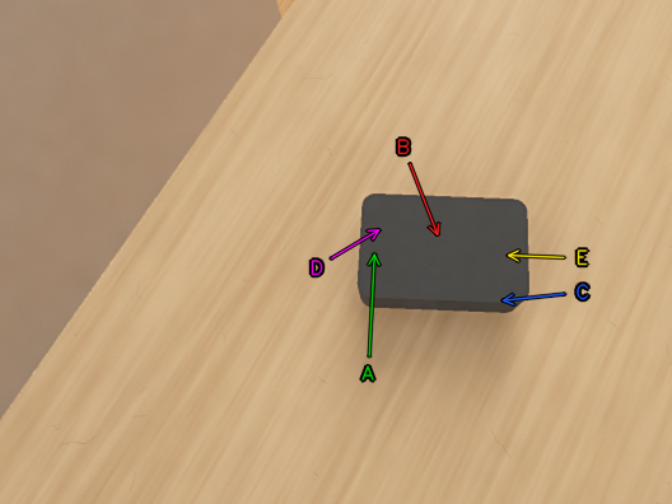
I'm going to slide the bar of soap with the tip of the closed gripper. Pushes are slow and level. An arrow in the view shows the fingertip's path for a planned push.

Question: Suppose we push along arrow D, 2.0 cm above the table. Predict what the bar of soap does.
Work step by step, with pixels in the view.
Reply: The push goes from [331, 258] to [378, 230].
In the view, it goes mostly right.
The center of mass is at [441, 254]. Projected to the push's height, it's at [442, 250].
The push's line passes above the center of mass.
Pushing right, above the center of mass, turns it clockwise.
Answer: It slides, and turns clockwise by about 10° (seen from above).
